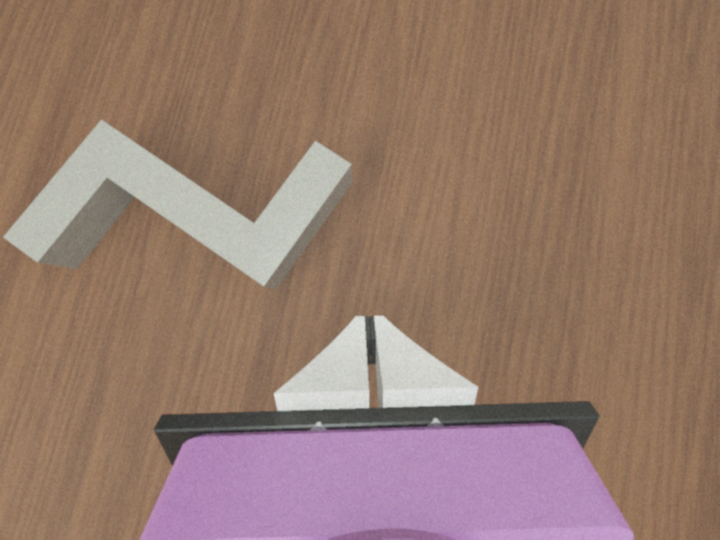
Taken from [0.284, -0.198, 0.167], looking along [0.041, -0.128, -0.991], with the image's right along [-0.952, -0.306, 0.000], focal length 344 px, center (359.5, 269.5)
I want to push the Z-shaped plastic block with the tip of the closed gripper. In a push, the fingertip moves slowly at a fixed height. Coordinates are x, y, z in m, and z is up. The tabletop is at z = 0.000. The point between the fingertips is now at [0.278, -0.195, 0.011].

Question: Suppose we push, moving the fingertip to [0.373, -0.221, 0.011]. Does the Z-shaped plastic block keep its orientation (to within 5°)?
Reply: Yes.

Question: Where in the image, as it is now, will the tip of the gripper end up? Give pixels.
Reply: [193, 210]

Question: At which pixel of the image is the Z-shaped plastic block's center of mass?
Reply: [191, 207]

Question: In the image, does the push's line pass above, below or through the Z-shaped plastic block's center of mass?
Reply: Through it

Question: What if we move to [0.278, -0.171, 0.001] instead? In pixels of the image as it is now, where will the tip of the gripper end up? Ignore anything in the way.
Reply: [353, 376]

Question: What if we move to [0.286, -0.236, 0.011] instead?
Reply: [381, 236]

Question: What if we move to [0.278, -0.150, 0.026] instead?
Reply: [335, 442]
